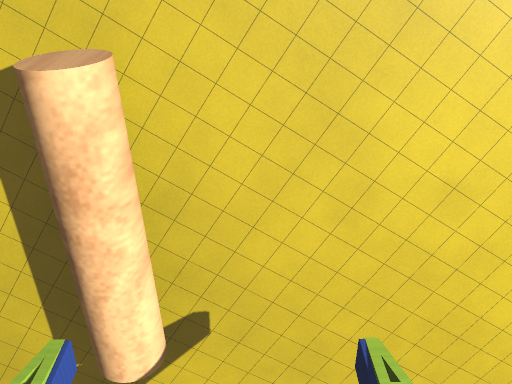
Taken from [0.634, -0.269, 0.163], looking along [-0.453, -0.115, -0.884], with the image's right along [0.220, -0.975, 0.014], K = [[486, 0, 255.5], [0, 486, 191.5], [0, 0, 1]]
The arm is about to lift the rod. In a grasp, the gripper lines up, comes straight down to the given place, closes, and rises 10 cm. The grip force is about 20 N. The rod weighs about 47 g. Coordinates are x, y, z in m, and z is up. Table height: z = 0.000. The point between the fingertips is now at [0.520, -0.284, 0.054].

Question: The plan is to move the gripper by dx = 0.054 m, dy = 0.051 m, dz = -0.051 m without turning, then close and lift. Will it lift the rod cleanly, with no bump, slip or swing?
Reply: Yes

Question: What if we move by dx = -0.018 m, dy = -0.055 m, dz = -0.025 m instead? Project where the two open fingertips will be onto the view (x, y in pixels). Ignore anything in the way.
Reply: [238, 357] and [463, 356]
